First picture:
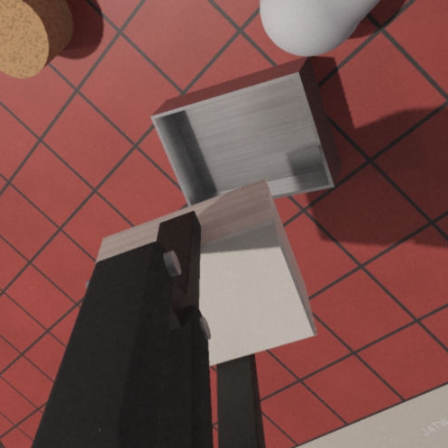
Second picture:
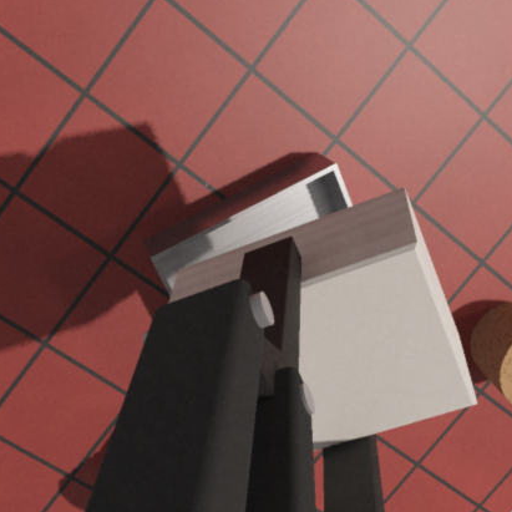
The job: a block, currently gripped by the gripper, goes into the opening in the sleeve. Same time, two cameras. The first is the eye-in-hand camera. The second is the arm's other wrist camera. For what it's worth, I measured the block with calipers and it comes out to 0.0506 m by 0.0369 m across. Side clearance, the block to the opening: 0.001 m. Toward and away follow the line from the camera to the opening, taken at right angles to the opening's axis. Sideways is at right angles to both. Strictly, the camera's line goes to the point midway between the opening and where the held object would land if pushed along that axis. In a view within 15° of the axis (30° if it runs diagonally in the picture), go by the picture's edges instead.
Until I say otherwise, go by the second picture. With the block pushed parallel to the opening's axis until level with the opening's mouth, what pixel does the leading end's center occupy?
(257, 236)

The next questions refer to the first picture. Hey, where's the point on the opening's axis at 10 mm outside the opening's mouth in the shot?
(231, 163)

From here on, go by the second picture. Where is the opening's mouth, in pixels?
(272, 275)

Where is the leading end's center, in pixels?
(318, 300)

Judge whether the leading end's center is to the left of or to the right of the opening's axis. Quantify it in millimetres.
5 mm left

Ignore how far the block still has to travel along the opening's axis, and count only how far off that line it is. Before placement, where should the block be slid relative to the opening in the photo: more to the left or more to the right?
It should be slid more to the right.

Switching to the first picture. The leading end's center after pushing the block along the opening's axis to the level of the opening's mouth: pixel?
(249, 182)

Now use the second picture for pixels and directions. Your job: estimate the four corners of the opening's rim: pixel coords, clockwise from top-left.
(156, 259), (333, 169), (380, 291), (215, 375)

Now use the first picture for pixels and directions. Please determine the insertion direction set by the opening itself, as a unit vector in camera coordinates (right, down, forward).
[0.40, -0.57, 0.72]

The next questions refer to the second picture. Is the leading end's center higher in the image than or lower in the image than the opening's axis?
Higher

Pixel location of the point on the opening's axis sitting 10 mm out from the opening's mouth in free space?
(283, 287)

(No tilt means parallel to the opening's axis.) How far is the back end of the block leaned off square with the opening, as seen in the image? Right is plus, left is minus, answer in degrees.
-18°

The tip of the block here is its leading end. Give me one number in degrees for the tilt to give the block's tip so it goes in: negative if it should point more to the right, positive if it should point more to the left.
+18°

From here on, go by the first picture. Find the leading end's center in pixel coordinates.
(204, 260)

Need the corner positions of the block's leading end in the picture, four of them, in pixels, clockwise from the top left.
(107, 238), (263, 181), (301, 281), (153, 328)

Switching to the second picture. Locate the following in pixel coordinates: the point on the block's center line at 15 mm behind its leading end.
(319, 335)

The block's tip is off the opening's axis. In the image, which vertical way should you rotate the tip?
Down

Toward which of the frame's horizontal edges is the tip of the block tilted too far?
Toward the top edge

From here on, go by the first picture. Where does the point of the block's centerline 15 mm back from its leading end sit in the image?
(204, 285)

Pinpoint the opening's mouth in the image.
(239, 150)
